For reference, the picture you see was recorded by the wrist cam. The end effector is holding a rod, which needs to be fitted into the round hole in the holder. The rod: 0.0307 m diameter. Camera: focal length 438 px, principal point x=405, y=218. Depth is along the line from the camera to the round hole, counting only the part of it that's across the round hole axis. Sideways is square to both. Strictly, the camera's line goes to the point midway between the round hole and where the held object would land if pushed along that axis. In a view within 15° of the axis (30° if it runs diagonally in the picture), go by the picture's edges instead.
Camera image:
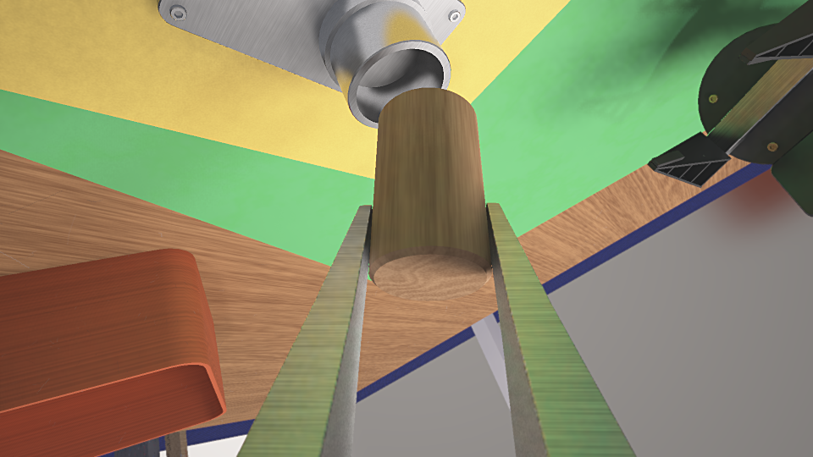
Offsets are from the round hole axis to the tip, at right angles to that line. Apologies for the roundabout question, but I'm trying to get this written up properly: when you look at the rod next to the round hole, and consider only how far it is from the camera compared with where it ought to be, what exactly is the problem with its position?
It's too close to the camera
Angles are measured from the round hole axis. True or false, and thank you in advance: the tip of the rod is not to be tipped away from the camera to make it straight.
True
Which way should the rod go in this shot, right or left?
It should go left.
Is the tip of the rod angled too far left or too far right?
Too far right
